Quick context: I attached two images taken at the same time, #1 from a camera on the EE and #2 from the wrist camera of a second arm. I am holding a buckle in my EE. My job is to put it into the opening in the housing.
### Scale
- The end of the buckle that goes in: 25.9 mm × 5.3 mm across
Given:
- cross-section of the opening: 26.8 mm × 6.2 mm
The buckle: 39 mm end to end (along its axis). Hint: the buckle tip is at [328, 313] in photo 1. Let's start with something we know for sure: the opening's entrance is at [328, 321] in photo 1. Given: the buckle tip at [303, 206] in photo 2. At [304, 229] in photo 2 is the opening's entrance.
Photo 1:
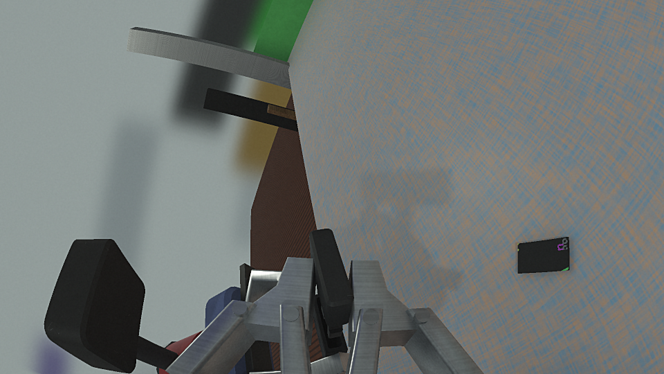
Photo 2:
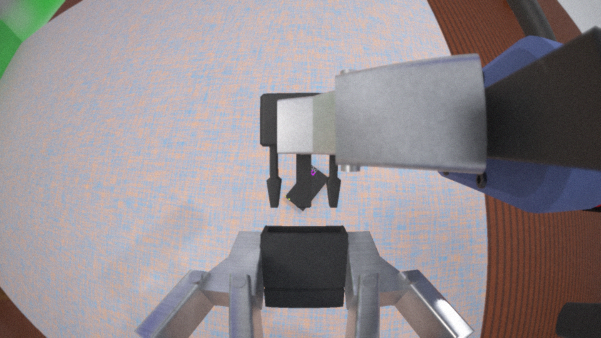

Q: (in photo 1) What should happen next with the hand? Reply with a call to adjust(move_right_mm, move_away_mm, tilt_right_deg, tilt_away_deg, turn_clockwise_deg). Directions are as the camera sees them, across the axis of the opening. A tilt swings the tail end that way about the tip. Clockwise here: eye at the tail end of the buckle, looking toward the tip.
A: adjust(0.0, -0.2, 0, 0, 0)
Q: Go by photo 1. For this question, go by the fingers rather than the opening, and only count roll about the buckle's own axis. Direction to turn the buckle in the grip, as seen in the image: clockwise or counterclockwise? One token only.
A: clockwise
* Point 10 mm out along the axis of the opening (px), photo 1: [328, 312]
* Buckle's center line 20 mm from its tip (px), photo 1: [329, 291]
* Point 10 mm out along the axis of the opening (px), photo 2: [304, 203]
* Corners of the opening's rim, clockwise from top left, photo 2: [268, 226], [339, 226], [342, 232], [266, 232]
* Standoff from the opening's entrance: 9 mm
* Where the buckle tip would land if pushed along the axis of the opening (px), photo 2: [303, 229]
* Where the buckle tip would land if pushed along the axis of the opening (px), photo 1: [328, 320]
